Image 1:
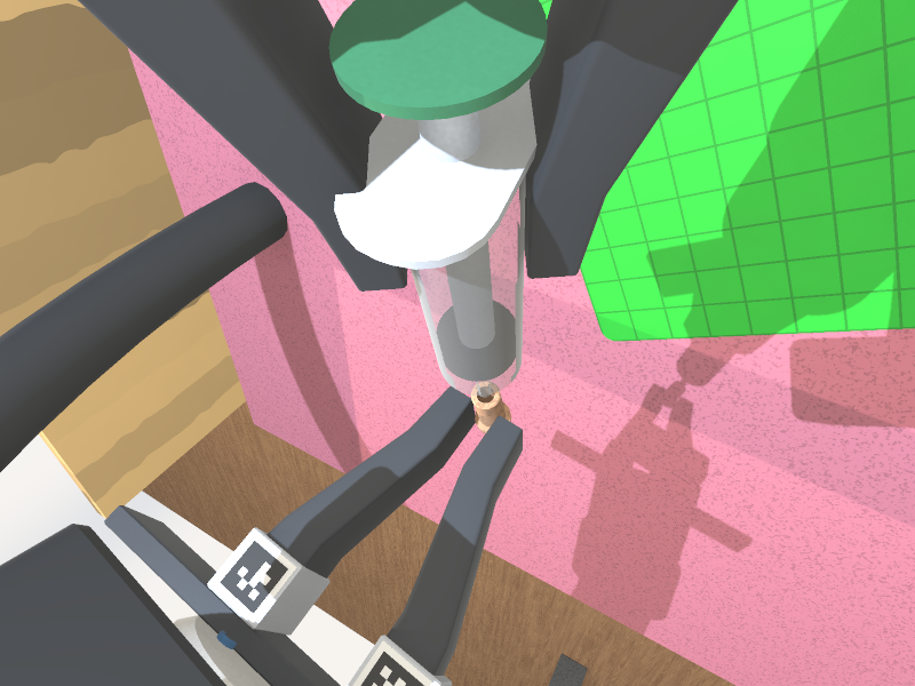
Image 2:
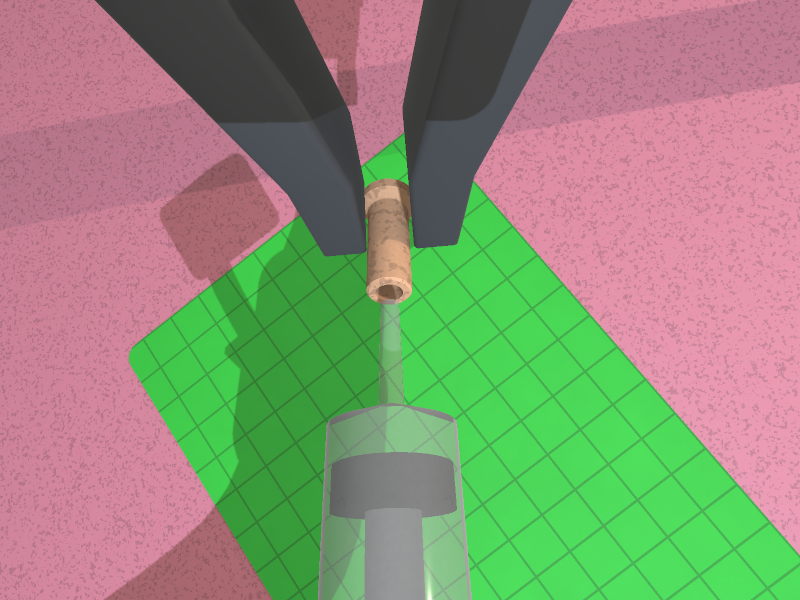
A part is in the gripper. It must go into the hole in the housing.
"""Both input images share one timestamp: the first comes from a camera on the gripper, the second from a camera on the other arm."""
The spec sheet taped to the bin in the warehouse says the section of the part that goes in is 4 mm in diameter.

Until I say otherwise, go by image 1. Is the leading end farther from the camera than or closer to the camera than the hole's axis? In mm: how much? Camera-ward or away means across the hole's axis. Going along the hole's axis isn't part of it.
0 mm
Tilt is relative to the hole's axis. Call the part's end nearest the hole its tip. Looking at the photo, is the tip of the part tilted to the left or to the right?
To the left.
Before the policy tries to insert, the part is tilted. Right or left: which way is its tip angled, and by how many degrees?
Left, 4 degrees
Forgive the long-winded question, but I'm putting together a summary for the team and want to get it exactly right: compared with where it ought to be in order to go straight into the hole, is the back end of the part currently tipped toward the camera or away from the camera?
Away
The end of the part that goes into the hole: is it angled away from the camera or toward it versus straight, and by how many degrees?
Toward the camera, 3°
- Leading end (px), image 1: (484, 391)
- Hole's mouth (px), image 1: (485, 394)
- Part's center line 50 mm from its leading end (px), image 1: (470, 289)
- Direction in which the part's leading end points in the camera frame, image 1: [0.09, 0.46, 0.88]
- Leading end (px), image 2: (389, 303)
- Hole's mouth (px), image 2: (389, 292)
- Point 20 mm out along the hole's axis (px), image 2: (390, 400)
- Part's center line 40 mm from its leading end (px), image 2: (394, 570)
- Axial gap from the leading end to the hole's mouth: 2 mm
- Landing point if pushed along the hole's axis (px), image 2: (389, 292)
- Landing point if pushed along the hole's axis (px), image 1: (485, 394)
